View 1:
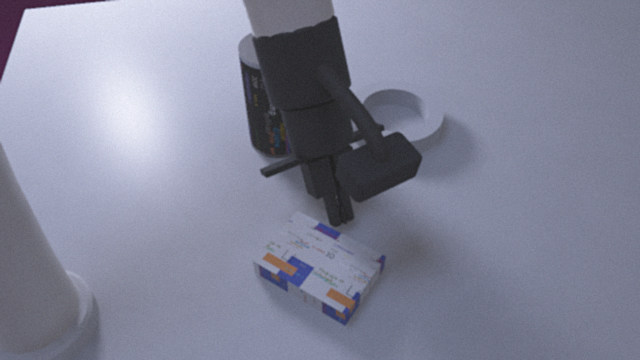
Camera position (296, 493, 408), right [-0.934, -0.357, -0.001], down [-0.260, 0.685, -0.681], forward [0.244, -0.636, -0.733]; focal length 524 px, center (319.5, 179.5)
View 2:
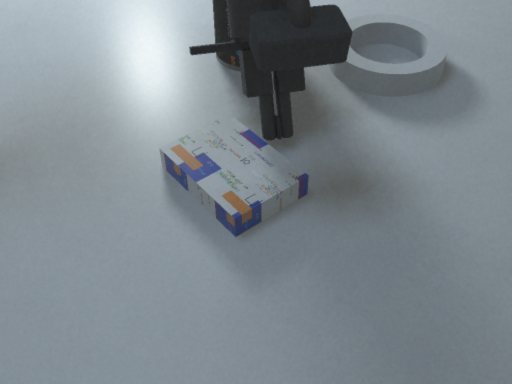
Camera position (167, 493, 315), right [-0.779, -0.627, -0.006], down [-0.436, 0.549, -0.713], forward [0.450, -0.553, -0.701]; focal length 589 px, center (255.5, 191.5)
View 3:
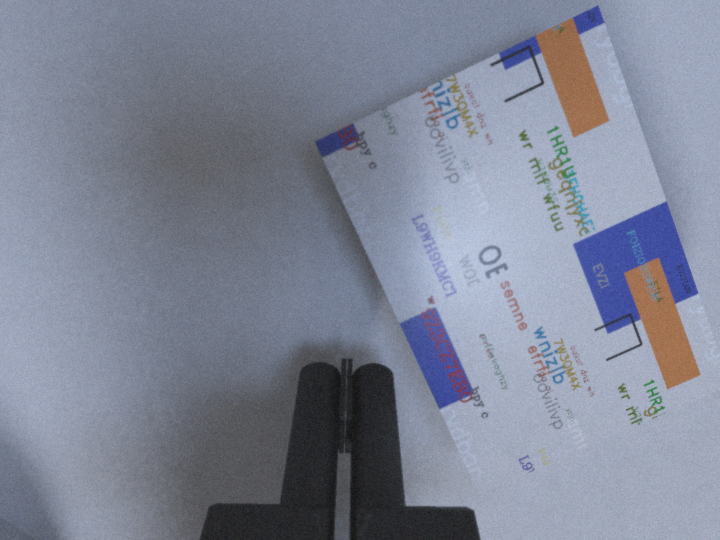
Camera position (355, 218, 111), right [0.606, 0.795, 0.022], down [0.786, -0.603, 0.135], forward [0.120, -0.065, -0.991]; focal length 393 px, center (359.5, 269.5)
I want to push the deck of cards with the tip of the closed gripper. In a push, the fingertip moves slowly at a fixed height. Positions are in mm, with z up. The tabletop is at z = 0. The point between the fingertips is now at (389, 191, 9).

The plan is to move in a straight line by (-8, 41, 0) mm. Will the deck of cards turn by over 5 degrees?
Yes

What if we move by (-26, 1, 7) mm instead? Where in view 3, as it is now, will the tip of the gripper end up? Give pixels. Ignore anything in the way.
(285, 302)

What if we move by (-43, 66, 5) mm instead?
(455, 82)

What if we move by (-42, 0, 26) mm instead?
(210, 266)
